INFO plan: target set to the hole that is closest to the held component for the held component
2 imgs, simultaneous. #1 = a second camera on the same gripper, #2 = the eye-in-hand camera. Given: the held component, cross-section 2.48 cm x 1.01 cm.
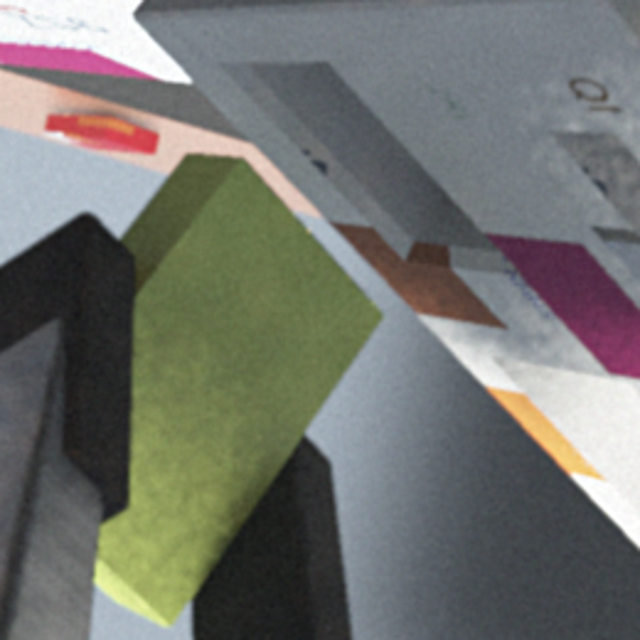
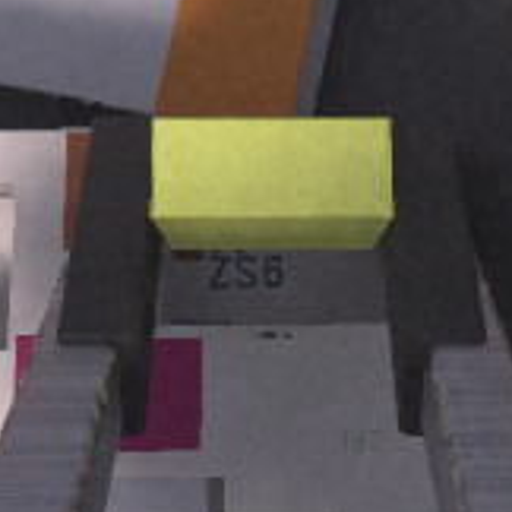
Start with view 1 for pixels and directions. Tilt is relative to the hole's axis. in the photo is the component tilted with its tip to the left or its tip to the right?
right

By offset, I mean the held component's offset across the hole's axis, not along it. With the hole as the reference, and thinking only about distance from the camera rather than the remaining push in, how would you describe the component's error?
Further from the camera than the target

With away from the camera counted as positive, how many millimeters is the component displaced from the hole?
5.0 mm

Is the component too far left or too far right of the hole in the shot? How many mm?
Left, 3.4 mm
